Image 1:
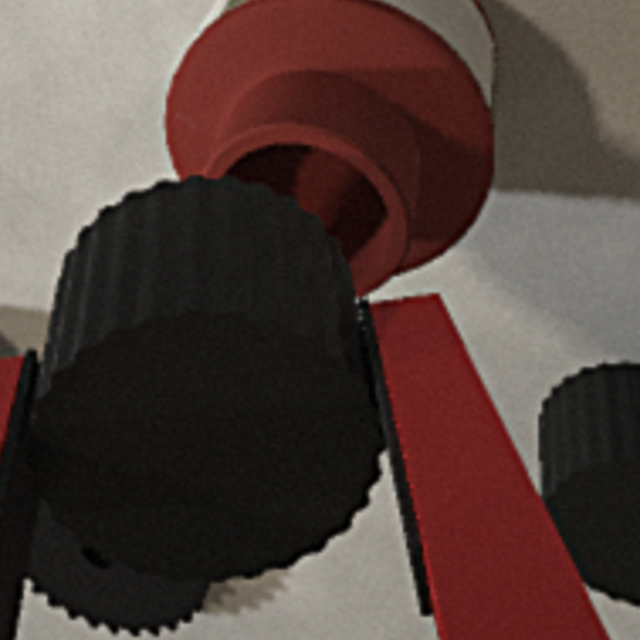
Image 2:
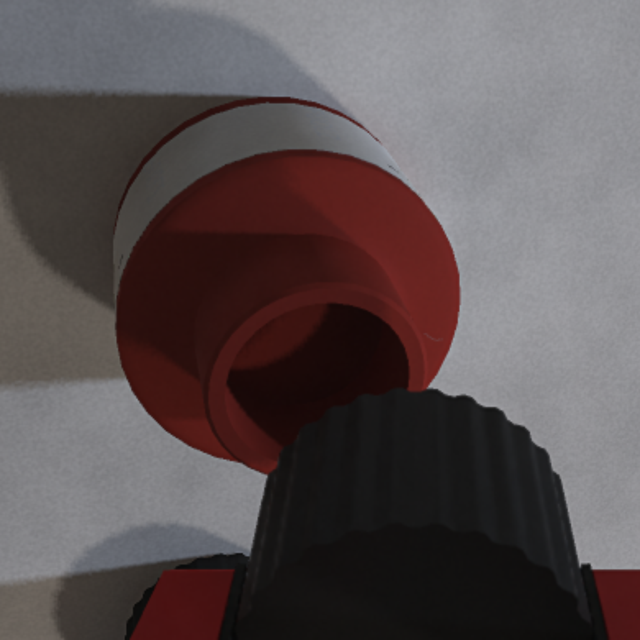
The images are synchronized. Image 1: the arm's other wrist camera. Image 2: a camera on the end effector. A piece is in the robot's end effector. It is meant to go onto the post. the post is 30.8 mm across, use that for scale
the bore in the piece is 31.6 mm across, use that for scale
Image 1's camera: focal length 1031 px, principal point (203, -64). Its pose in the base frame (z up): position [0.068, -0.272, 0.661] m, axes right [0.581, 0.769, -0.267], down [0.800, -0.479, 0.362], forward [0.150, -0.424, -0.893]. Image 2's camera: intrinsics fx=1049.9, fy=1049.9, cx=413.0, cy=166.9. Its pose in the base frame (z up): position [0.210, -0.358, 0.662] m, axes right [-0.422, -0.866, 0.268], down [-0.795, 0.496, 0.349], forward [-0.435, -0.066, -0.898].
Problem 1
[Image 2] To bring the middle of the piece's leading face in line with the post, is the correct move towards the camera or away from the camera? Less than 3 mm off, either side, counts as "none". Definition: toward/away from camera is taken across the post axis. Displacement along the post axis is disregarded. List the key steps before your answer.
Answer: Image 2: leading end at (413, 519), post at (319, 386)
Image 1: leading end at (205, 301), post at (300, 219)
Let g be the gap along the axis, d the offset away from image 2's camera, and s the offset to the right in image 2
s ≈ 5.0 mm
In image 2 it looks 18.4 mm out along the axis: 0.56 g + 0.83 d - 0.03 s = 18.4
In image 1 it looks 12.9 mm out along the axis: 0.62 g - 0.61 d + 0.49 s = 12.9
Solving: g = 23.3 mm, d = 6.6 mm
Final answer: Towards

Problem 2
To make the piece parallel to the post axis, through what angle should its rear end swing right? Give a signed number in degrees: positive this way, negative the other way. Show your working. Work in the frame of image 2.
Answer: Leading end at (413, 519)
10 mm back along its center line: (413, 580)
If it were straight, that would be at (438, 579)
The difference has a component of 23.3 px left
At about 9.22 px/mm, that's 23.3 / 9.22 = 2.5 mm
Its rear end leans asin(2.5 / 10) = 14° that way, so its leading end points right
Final answer: +14

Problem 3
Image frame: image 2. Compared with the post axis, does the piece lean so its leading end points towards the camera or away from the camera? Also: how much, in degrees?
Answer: Away, 6°

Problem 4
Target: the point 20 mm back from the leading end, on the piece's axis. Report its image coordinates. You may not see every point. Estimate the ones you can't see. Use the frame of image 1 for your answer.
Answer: (205, 432)

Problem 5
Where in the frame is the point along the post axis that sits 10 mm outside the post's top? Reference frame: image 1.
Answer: (286, 265)

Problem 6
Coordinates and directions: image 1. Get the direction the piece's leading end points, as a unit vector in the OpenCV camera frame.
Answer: [0.00, -0.34, 0.94]

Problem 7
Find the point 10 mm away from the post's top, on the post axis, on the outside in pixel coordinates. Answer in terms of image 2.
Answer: (334, 429)

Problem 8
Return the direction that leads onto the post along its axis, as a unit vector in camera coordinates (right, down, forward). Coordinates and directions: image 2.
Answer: [-0.27, -0.35, 0.90]

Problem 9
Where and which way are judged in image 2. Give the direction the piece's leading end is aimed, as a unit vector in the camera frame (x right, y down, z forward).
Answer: [0.00, -0.34, 0.94]

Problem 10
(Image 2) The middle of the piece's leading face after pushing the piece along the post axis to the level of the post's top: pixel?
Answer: (368, 410)

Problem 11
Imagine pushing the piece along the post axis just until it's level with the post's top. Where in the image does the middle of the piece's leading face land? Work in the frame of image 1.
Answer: (249, 190)
